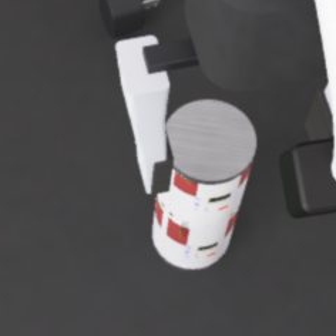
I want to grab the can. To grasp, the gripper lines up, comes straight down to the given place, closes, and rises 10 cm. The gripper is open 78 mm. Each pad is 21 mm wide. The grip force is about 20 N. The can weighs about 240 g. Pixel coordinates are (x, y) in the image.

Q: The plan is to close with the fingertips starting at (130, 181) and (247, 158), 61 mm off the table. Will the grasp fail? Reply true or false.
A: false
